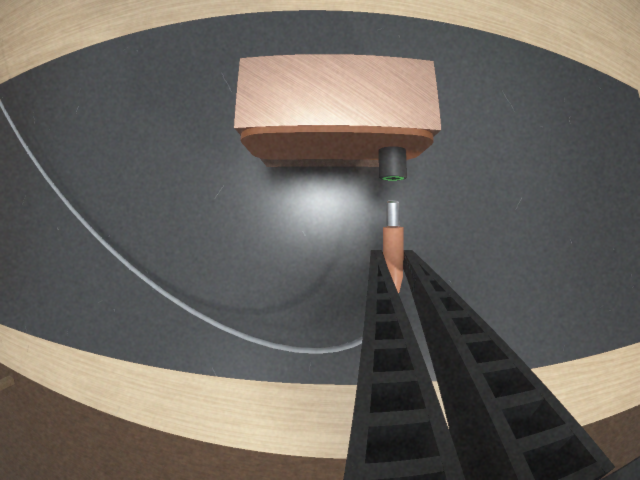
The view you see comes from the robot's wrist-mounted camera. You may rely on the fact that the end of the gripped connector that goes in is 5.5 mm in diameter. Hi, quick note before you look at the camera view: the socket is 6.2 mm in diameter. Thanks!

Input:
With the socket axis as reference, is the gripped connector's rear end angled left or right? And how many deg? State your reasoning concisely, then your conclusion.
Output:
Tip at [392, 200]
30 mm back along its center line: [393, 272]
If it were straight, that would be at [392, 273]
The difference has a component of 0.4 px right
At about 2.38 px/mm, that's 0.4 / 2.38 = 0.2 mm
Its rear end leans asin(0.2 / 30) = 0° that way
So: 0°

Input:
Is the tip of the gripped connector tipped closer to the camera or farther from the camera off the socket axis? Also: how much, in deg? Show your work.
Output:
If it were straight, the gripped connector would be seen about 84° from end-on
It's seen about 91° from end-on
Its rear end leans 91 - 84 = 7° farther from the camera, so its tip points closer to the camera
So: closer, 7°

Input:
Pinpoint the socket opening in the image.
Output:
[393, 178]

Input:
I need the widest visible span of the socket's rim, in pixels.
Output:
15 px

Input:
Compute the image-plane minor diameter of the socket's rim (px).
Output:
3 px

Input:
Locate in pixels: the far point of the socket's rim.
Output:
[393, 179]

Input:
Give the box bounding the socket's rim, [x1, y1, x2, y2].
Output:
[385, 177, 400, 179]

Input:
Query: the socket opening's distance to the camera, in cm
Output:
13.1 cm

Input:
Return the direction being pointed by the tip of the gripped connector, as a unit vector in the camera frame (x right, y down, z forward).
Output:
[-0.03, -0.99, -0.13]
